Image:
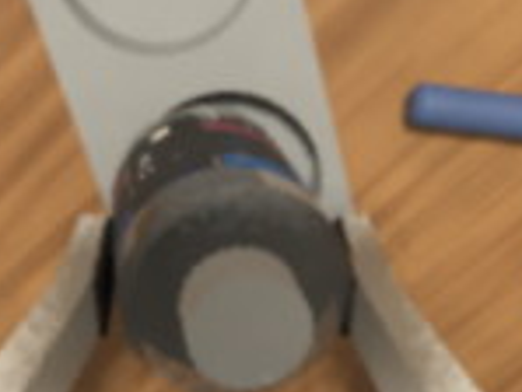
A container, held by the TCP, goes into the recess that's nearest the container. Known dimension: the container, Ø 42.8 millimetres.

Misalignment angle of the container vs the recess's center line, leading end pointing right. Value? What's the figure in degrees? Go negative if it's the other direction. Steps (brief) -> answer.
Leading end at (200, 191)
50 mm back along its center line: (231, 278)
If it were straight, that would be at (203, 280)
The difference has a component of 27.7 px right
At about 5.32 px/mm, that's 27.7 / 5.32 = 5.2 mm
Its tail end leans asin(5.2 / 50) = 6° that way, so its leading end points left
=> -6
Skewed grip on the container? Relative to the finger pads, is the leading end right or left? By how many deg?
left, 8°
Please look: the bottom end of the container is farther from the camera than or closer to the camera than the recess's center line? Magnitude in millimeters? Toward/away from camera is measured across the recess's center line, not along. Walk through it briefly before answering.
Leading end at (200, 191), recess at (227, 185)
Gap along the axis ≈ 6.8 mm
Pushed straight in, it lands at (200, 182)
Its miss has a component of 5.7 px closer to the camera
Scale that way ≈ 3.82 px/mm
Offset = 5.7 / 3.82 = 1.5 mm
=> closer, 1.5 mm
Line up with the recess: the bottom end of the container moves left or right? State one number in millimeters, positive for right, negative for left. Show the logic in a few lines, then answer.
Leading end at (200, 191), recess at (227, 185)
Gap along the axis ≈ 6.8 mm
Pushed straight in, it lands at (200, 182)
Its miss has a component of 26.9 px left
Scale that way ≈ 4.02 px/mm
Offset = 26.9 / 4.02 = 6.7 mm
=> 6.7
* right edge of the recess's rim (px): (322, 178)
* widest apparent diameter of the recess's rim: 190 px
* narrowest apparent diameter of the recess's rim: 179 px
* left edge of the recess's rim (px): (132, 193)
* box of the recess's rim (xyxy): [132, 91, 321, 271]
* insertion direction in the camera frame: [-0.04, -0.41, 0.91]
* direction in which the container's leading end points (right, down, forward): [-0.14, -0.41, 0.90]
